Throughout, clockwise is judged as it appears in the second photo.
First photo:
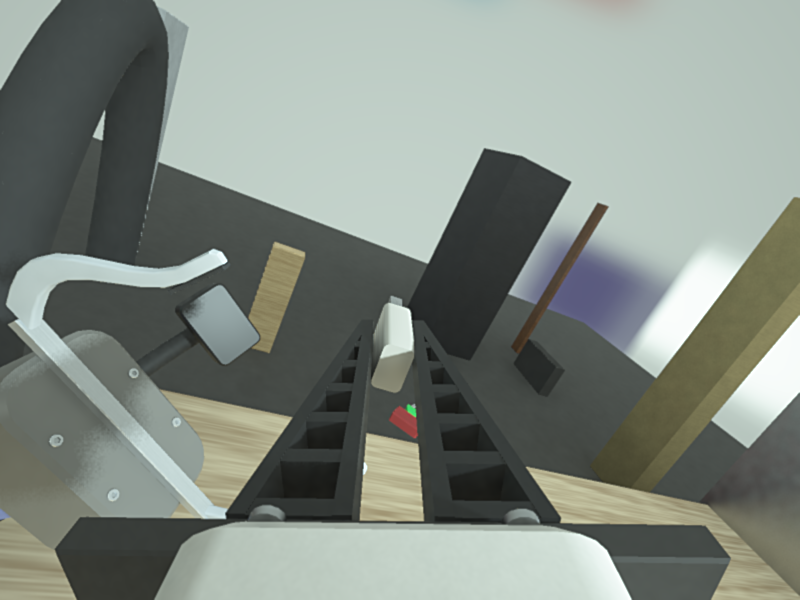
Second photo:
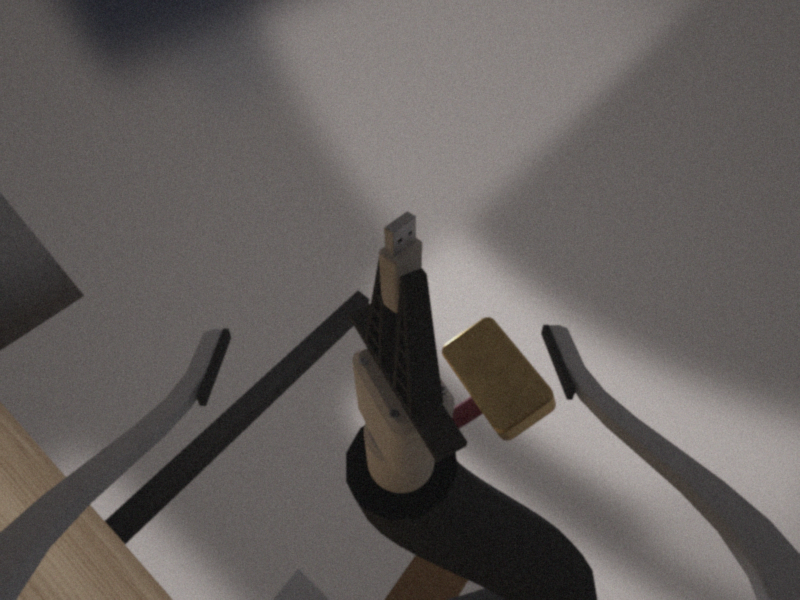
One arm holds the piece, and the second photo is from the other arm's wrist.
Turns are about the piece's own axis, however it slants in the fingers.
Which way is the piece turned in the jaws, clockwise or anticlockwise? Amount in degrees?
18° anticlockwise
